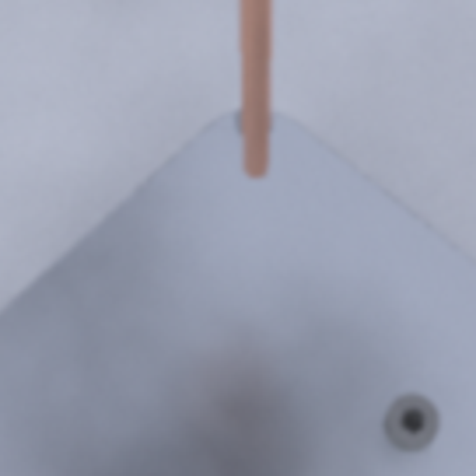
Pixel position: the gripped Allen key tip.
[256, 168]

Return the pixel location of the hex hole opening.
[413, 419]

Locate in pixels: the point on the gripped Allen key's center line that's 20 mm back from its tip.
[256, 80]

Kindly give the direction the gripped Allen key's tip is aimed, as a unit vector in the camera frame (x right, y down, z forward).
[-0.05, 0.46, 0.89]

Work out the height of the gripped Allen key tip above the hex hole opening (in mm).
29 mm

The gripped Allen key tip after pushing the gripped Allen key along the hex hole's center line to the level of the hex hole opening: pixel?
[247, 265]

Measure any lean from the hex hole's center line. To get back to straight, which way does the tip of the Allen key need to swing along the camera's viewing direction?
Toward the camera

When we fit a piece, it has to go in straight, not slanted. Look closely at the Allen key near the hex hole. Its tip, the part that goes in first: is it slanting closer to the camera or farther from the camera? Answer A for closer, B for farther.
B

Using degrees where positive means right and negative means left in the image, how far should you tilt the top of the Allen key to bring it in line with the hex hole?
2°

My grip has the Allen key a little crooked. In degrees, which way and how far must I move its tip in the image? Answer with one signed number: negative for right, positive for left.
2°

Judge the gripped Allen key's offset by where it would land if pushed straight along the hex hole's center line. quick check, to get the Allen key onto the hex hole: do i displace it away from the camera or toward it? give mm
toward the camera, 15 mm

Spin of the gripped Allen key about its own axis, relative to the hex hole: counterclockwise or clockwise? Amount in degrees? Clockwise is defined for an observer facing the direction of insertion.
Unclear from this view: probably between 21 degrees clockwise and 13 degrees counterclockwise. A closer look or another angle would help.
